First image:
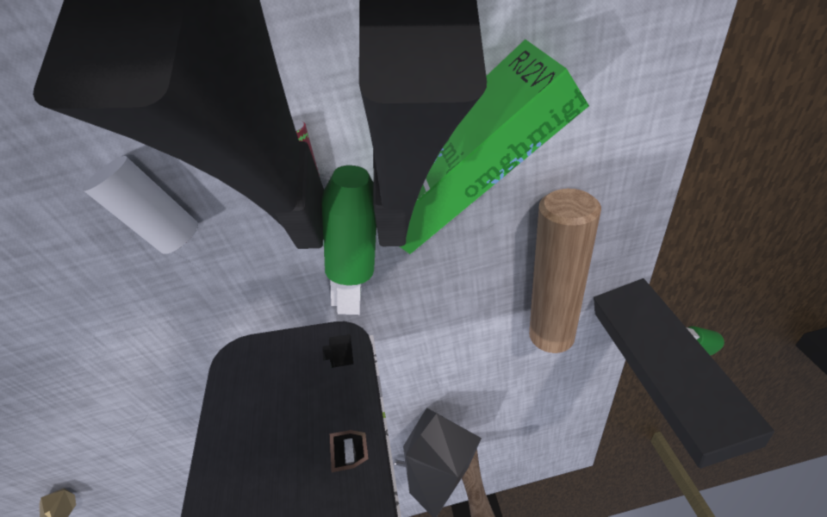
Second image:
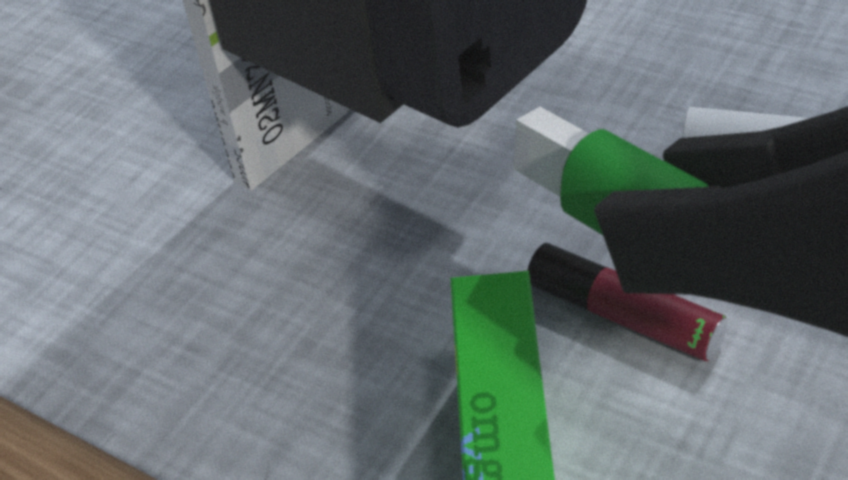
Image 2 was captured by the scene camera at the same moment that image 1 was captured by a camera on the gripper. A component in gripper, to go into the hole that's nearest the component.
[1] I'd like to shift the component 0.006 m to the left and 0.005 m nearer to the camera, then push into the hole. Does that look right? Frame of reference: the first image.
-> No. Swing the component's tail end 7 degrees to the left, pivoting on its tip. Twist it 8 degrees anticlockwise, as seen from its tail end. Then make that move, and guide it straight in.

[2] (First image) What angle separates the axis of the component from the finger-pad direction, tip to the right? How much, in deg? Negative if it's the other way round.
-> -6
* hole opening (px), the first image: (340, 350)
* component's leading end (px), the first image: (349, 301)
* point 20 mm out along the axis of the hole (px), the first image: (332, 310)
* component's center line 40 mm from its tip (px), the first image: (350, 191)
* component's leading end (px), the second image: (525, 137)
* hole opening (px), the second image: (472, 71)
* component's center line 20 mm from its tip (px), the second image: (604, 182)
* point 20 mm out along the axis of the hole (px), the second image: (554, 106)
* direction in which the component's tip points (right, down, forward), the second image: [-0.69, -0.46, 0.56]
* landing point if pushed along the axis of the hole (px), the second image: (458, 107)
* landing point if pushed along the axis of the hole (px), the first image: (355, 334)
